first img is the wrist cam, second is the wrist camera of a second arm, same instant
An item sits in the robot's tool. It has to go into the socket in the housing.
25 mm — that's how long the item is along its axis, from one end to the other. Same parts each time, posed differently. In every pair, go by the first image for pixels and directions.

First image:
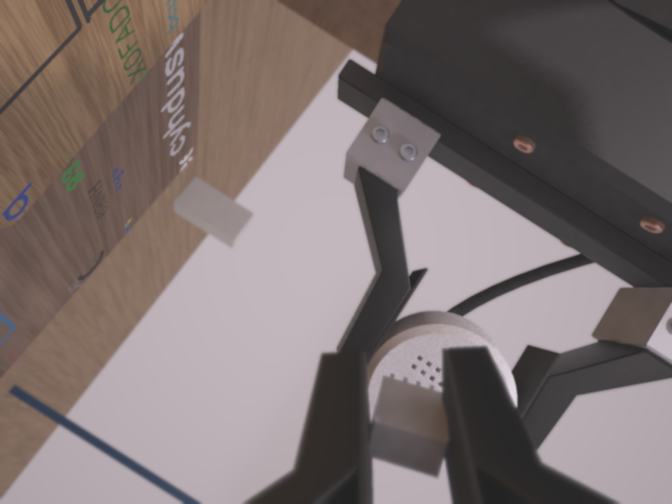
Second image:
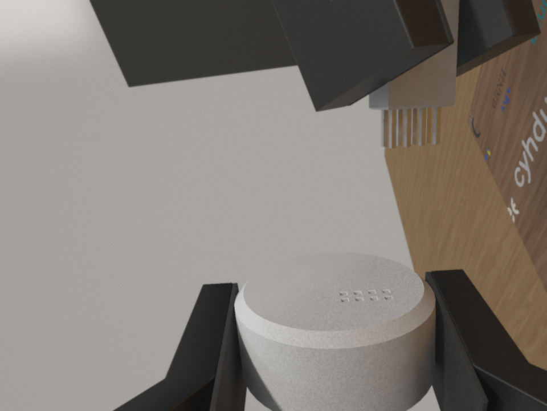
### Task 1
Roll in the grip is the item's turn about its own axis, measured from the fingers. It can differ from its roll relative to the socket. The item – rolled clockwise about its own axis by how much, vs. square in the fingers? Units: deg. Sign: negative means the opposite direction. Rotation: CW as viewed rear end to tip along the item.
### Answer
+18
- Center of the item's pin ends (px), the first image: (410, 387)
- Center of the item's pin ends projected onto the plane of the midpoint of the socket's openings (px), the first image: (407, 346)
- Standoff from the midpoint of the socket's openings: 26 mm

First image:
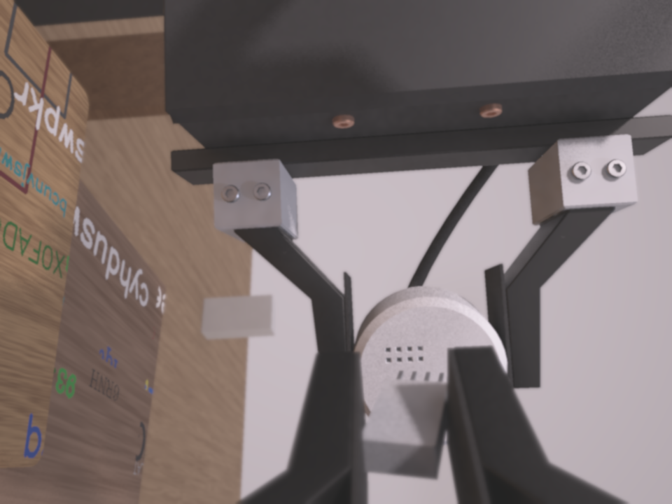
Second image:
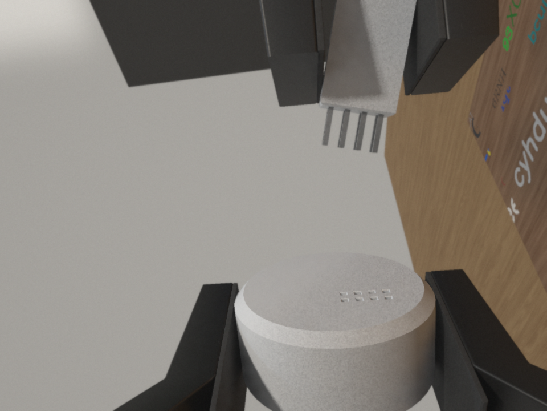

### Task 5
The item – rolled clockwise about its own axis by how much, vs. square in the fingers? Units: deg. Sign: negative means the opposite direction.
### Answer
-1

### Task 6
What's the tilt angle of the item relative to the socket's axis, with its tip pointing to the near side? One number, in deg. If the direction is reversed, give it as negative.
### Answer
+6
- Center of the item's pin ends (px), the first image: (422, 379)
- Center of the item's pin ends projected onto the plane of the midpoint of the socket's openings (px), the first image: (412, 340)
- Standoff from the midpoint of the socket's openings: 27 mm

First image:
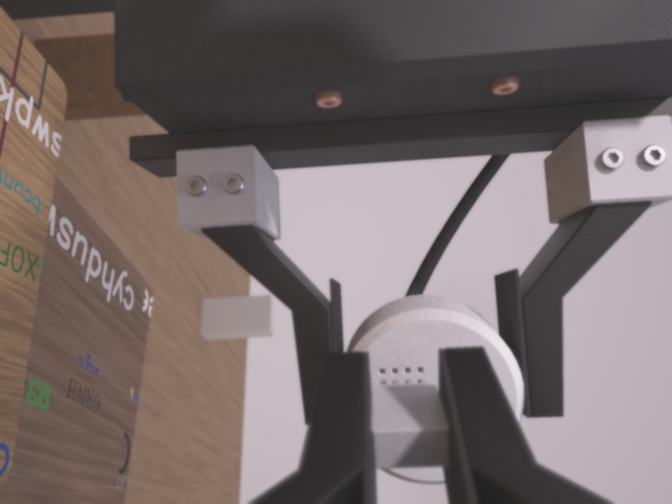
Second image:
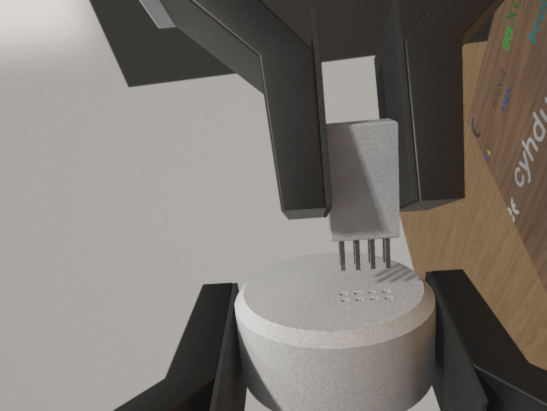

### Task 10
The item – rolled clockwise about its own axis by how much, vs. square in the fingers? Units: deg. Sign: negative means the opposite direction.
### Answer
0

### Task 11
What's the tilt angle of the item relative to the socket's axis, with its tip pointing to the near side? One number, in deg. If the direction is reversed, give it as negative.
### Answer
0
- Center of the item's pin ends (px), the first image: (402, 387)
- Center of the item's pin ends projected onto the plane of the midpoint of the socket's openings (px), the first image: (401, 377)
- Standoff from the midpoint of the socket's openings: 6 mm

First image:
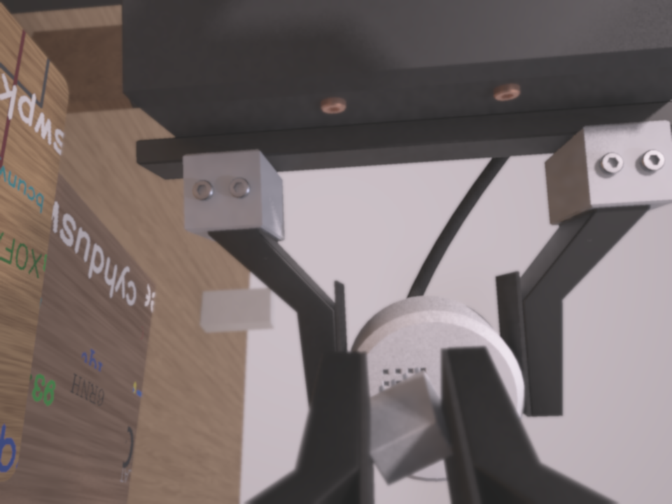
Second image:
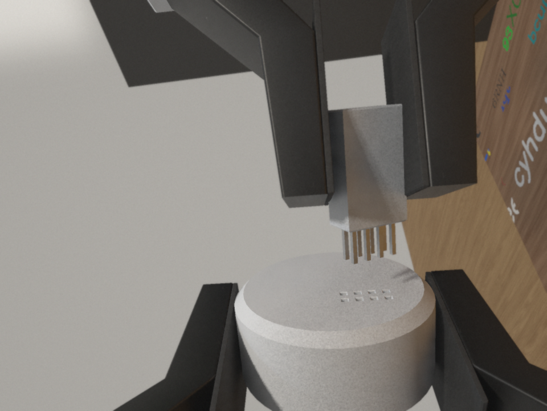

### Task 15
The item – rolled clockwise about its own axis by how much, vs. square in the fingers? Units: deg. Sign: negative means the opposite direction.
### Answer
-26

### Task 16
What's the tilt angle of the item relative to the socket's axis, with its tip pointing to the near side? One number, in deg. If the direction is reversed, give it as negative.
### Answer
+3
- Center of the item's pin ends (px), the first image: (402, 383)
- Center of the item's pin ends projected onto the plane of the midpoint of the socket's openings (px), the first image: (400, 369)
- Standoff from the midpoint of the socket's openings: 8 mm
